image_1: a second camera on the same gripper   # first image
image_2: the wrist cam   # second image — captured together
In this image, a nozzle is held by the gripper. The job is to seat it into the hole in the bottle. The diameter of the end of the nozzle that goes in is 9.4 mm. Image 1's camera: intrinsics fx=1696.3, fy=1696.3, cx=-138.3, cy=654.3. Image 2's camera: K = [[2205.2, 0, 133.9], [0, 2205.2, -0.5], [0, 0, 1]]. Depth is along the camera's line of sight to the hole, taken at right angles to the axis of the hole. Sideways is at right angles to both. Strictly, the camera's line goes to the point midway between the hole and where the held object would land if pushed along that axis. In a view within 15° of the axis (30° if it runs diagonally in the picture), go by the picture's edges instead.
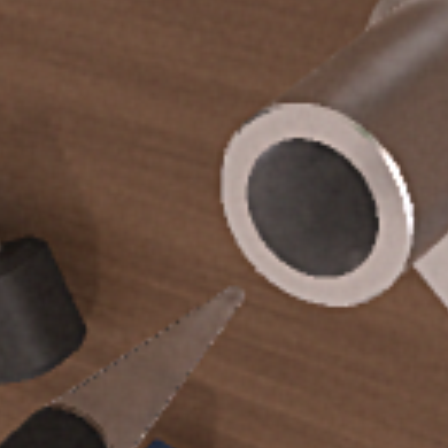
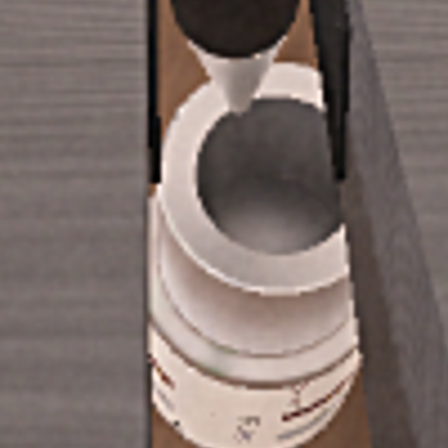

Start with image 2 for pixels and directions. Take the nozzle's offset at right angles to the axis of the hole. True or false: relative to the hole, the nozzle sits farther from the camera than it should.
True

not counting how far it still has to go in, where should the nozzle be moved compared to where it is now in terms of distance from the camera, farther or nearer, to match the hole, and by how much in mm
nearer, 3 mm

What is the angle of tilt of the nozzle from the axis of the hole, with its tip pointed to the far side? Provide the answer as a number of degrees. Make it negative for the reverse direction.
1

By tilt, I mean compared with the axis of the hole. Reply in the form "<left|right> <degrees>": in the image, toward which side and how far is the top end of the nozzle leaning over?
left 2

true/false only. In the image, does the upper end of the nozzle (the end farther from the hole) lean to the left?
true

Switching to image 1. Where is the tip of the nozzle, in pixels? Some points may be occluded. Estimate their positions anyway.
(236,293)

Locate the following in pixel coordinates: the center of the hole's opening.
(310,209)

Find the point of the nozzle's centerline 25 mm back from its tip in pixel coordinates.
(92,429)

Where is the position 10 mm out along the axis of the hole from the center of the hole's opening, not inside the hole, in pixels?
(255,255)

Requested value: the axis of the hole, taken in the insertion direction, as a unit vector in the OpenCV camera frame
[0.67, -0.58, 0.47]

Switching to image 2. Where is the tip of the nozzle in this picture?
(239,103)

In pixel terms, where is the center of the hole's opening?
(277,174)

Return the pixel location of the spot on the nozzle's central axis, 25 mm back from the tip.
(235,12)

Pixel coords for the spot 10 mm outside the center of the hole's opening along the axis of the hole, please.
(282,144)

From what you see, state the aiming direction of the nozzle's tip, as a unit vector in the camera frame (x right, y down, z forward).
[0.06, 0.32, 0.94]

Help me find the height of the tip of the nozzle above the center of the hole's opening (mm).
10 mm

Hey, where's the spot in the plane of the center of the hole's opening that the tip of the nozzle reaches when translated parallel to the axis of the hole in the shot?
(235,135)

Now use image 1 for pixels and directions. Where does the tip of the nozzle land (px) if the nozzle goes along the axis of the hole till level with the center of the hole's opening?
(291,247)

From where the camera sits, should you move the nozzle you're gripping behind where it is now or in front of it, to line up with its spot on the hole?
In front

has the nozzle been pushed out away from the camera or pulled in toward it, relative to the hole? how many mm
pushed out away from the camera, 5 mm
